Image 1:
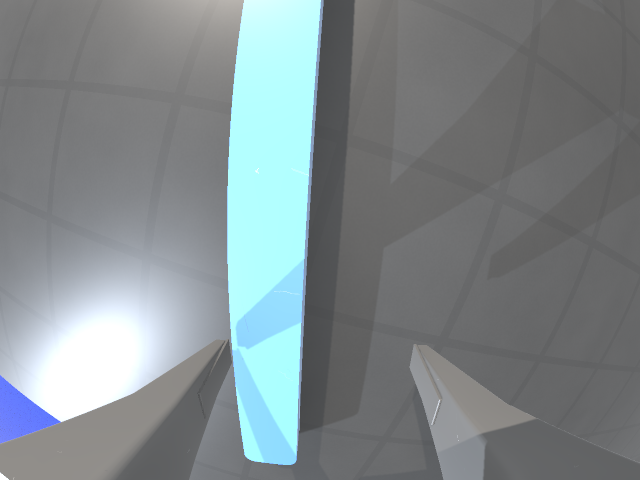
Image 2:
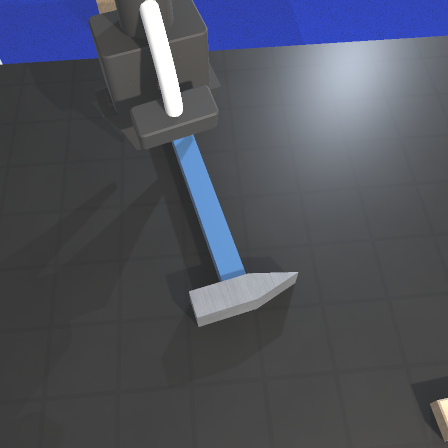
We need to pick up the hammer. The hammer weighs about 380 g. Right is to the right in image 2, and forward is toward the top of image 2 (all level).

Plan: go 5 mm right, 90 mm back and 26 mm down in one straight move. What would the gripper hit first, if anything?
The hammer
